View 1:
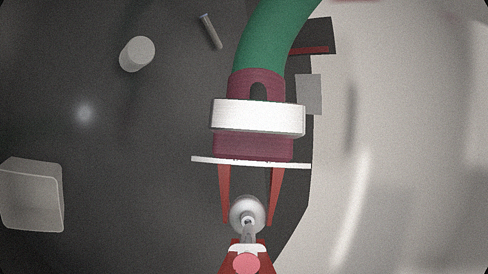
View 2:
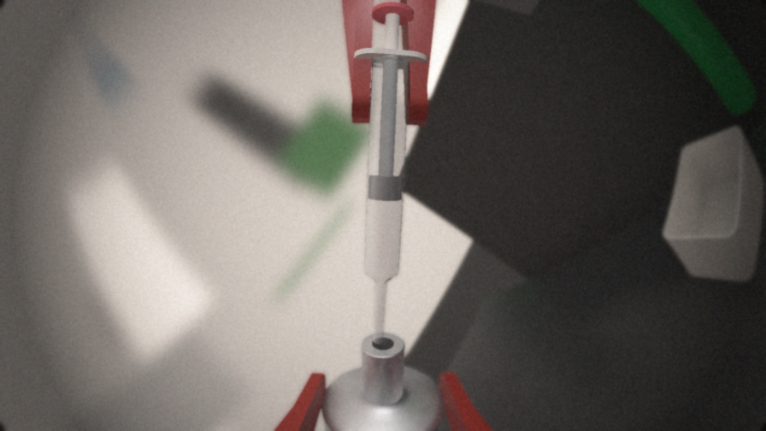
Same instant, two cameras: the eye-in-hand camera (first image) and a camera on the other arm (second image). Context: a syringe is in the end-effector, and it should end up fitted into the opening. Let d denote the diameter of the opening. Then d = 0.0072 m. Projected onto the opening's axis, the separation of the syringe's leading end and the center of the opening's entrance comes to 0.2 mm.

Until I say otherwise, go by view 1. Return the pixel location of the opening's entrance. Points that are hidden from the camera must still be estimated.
(247, 222)
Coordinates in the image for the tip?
(249, 223)
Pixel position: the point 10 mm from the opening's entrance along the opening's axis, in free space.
(248, 224)
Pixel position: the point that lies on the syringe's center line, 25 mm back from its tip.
(248, 228)
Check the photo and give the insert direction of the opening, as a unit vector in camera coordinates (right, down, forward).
[0.00, 0.27, 0.96]
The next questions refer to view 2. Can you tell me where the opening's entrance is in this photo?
(382, 343)
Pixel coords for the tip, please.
(378, 341)
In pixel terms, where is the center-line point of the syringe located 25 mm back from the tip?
(381, 270)
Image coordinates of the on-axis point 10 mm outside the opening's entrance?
(382, 317)
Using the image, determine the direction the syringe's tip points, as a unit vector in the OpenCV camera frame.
[-0.04, 0.98, 0.19]
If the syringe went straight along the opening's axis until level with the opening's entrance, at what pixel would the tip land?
(378, 341)
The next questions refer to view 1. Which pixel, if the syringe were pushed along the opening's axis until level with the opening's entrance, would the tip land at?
(249, 223)
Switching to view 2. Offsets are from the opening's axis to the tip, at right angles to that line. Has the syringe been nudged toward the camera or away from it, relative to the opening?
Away from it
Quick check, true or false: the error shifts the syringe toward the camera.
False
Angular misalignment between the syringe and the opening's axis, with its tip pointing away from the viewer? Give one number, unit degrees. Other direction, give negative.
2
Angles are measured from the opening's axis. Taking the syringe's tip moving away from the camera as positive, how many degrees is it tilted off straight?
2°
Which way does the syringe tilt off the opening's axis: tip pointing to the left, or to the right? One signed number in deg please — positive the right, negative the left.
-2
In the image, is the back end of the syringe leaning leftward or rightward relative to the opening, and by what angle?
Rightward, 2°
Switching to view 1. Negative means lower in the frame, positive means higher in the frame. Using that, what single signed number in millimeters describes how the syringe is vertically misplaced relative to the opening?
-1.1 mm
